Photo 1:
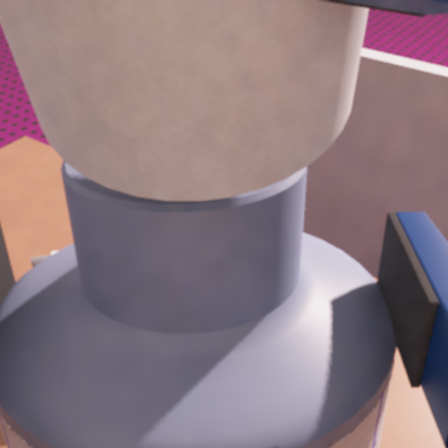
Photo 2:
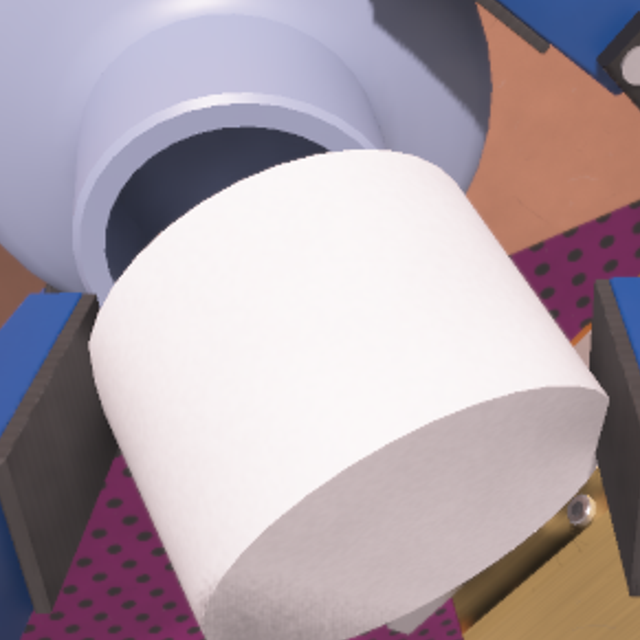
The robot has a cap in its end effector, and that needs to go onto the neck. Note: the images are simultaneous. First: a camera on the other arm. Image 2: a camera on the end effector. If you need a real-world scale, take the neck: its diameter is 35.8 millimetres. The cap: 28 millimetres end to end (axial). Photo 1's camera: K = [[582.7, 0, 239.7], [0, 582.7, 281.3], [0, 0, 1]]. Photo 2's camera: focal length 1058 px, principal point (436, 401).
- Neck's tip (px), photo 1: (185, 153)
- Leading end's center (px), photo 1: (195, 84)
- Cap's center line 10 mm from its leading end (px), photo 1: (189, 14)
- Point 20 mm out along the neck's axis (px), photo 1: (177, 4)
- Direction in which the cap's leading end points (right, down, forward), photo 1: [0.02, 0.55, 0.83]
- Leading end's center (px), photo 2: (290, 307)
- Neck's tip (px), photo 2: (247, 250)
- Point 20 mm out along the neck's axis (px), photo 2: (264, 370)
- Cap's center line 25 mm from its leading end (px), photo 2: (405, 507)
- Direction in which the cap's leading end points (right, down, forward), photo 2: [-0.48, -0.77, 0.42]
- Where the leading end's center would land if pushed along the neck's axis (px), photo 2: (280, 247)
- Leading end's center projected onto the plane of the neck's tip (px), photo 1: (198, 160)

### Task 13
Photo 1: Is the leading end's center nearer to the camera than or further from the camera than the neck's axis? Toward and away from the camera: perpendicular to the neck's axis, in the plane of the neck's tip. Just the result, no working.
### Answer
Nearer

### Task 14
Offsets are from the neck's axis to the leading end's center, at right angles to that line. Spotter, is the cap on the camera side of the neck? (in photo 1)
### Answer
Yes

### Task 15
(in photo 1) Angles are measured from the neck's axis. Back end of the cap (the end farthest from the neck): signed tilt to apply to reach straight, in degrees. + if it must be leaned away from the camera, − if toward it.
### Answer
23°

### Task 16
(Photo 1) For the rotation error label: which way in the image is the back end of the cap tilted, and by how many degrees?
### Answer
Left, 3°
